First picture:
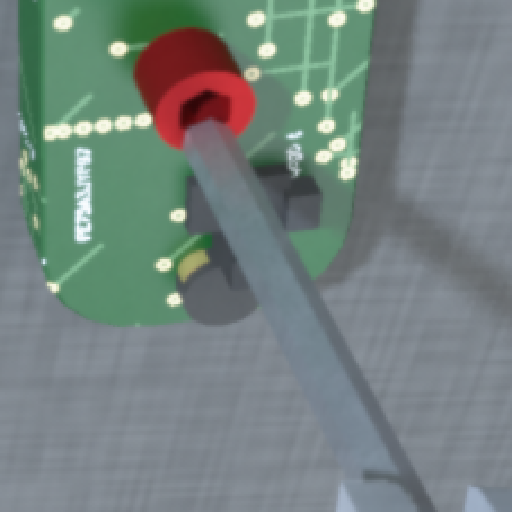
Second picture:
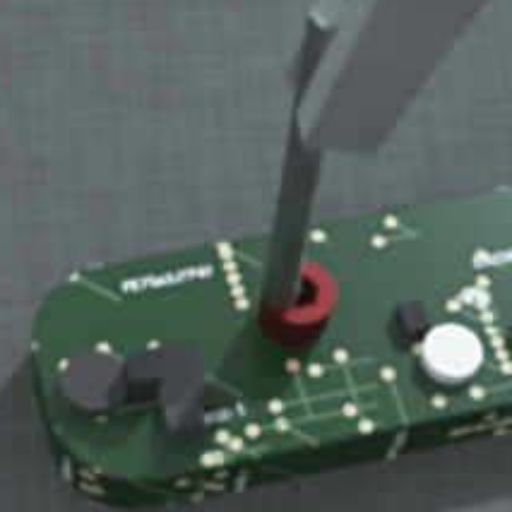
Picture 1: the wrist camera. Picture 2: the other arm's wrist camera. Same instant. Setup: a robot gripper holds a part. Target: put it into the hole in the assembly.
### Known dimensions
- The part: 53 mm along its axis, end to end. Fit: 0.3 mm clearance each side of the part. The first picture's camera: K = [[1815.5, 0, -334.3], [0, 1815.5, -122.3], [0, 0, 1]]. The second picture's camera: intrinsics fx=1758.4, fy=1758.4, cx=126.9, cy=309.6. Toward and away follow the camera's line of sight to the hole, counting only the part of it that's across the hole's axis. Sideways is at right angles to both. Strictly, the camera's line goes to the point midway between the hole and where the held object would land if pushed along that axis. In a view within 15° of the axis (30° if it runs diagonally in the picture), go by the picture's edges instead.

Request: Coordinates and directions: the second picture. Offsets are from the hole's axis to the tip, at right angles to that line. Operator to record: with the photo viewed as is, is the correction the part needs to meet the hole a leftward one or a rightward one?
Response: Rightward

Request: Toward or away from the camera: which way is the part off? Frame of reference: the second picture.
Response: Toward the camera

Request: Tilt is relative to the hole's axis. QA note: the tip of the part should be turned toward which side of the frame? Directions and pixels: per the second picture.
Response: Left

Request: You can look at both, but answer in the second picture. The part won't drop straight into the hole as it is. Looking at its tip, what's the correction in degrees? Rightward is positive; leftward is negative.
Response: -1.5°

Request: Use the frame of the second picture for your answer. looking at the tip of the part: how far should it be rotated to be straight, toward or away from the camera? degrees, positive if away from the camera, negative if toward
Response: -2.4°

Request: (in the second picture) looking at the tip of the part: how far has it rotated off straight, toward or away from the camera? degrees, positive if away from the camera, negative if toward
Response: +2.4°

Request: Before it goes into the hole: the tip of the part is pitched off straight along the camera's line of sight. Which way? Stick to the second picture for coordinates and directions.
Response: Away from the lens

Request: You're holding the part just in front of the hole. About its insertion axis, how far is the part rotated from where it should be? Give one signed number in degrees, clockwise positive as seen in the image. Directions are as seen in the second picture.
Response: +8.7°
